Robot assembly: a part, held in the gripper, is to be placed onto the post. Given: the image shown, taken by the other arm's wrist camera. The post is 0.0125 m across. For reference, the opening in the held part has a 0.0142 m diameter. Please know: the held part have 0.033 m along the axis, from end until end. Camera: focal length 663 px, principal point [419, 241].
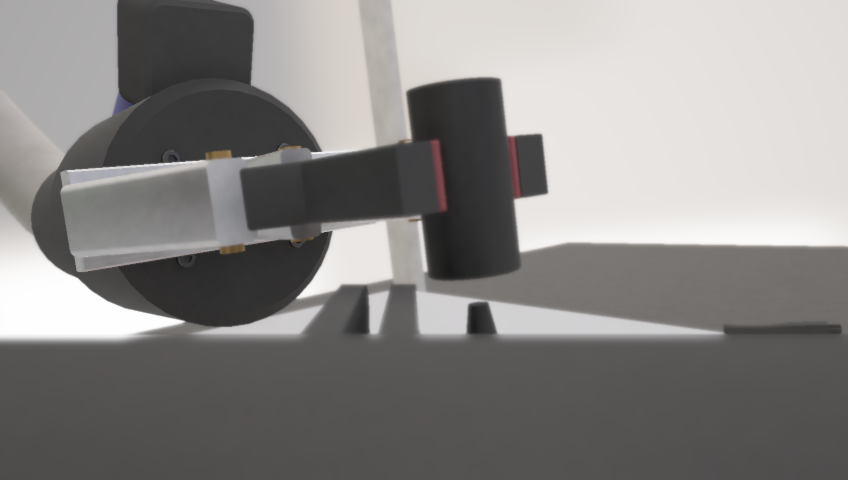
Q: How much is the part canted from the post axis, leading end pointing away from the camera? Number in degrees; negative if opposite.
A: 0.0
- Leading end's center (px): [474, 272]
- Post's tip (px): [478, 303]
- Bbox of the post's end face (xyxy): [467, 301, 488, 305]
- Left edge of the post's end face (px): [467, 304]
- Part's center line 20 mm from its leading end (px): [461, 161]
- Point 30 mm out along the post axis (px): [459, 137]
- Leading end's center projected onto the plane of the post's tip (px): [478, 303]
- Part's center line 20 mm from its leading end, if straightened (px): [461, 161]
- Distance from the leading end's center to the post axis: 0.0 mm
